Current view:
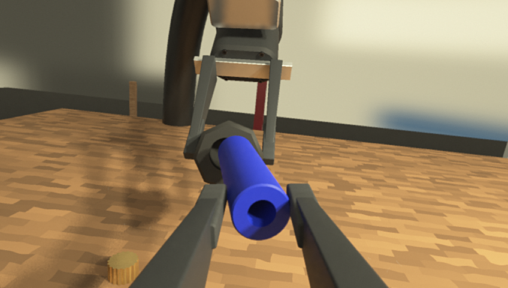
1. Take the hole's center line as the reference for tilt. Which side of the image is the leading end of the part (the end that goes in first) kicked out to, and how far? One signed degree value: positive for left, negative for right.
7°
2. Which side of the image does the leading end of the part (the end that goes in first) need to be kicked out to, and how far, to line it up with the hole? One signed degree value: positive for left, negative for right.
-7°
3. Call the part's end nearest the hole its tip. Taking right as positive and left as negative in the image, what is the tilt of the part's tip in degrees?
-7°
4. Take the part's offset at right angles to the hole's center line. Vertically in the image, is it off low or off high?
High
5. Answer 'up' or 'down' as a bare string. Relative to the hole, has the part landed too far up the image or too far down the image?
up
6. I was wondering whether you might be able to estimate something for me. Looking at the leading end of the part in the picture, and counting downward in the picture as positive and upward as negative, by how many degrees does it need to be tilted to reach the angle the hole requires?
+8°
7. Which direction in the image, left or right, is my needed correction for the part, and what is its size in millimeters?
Left, 6.6 mm
